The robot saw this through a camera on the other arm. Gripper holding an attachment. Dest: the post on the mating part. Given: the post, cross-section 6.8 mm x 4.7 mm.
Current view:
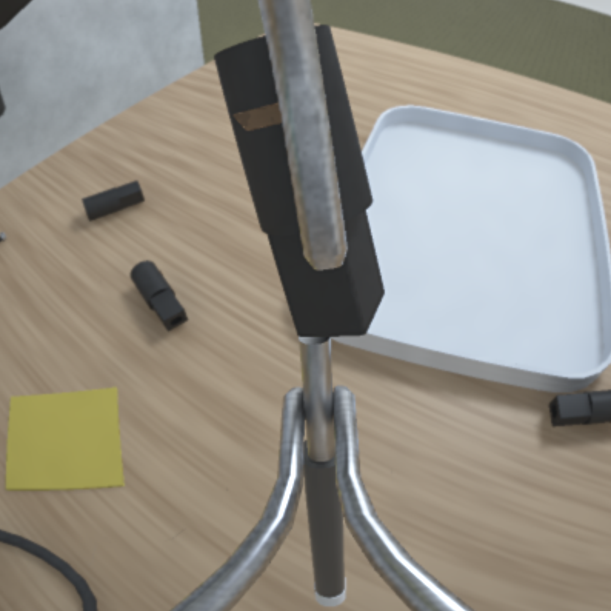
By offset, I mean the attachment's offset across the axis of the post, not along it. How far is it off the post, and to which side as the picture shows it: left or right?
4.5 mm to the right
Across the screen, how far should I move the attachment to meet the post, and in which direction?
4.5 mm to the left
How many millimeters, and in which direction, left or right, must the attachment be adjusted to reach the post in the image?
4.5 mm, left
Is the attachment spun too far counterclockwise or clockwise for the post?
Clockwise
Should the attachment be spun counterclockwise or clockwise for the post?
Counterclockwise
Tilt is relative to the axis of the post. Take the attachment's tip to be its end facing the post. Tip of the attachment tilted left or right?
Right
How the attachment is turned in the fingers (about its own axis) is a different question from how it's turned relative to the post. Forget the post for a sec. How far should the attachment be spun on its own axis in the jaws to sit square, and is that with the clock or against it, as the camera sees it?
20 degrees against the clock
